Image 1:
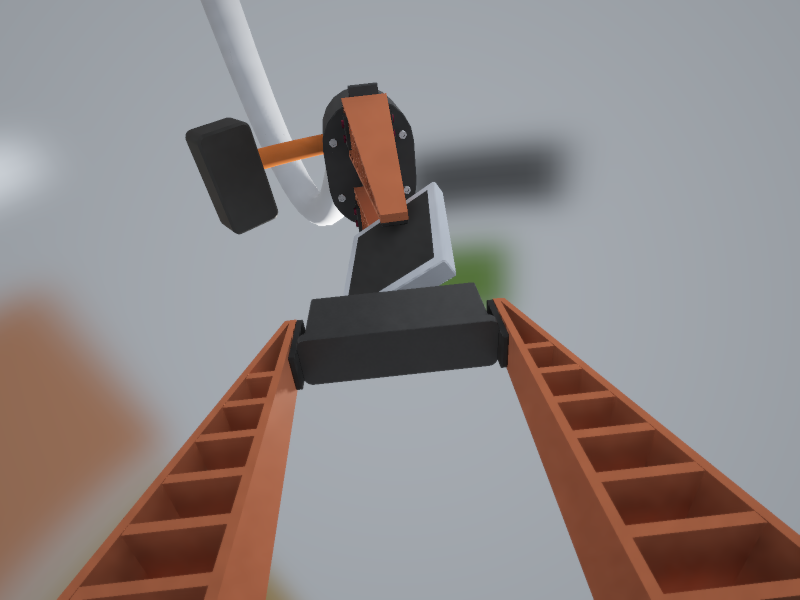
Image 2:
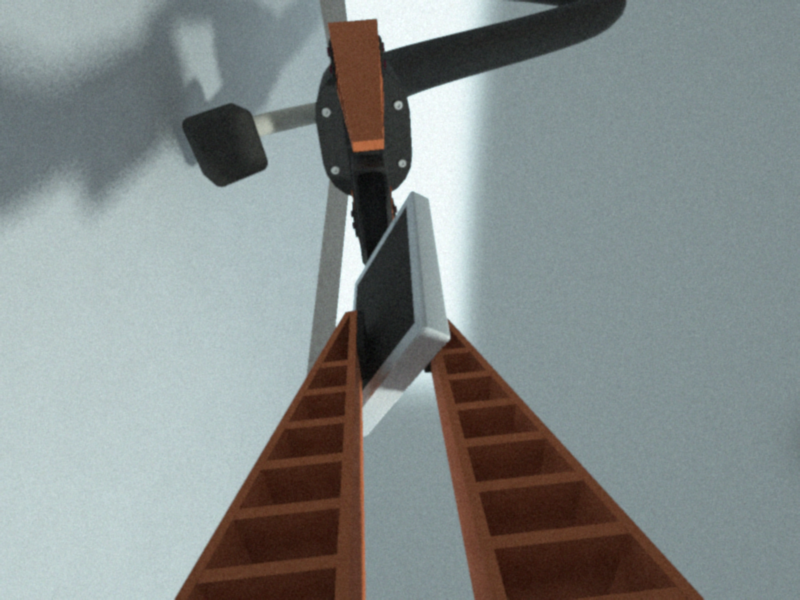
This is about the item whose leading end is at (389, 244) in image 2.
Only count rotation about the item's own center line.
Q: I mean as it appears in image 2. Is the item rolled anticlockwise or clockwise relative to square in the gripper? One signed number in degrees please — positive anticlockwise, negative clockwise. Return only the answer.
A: -32

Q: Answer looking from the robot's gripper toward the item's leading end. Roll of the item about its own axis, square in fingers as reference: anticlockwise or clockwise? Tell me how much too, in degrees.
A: clockwise, 32 degrees

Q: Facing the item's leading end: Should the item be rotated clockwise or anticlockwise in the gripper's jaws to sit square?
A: clockwise
